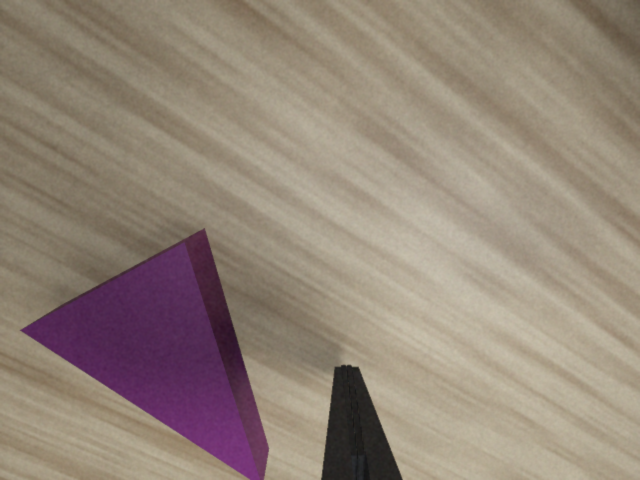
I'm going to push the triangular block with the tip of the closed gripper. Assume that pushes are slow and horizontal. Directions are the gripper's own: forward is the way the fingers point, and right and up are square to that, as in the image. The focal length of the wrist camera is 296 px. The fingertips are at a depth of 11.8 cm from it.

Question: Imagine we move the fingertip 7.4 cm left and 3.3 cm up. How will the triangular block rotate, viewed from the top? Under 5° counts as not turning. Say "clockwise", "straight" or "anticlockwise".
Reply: anticlockwise

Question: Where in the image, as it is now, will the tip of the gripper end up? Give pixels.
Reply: (144, 308)

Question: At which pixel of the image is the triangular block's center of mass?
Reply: (173, 350)

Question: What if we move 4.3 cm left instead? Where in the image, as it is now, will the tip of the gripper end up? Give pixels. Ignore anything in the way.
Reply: (239, 380)

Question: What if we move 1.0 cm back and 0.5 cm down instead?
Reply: (347, 410)

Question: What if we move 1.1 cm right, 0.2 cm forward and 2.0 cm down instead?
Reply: (370, 414)

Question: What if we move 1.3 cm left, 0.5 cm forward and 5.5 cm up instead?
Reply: (312, 245)
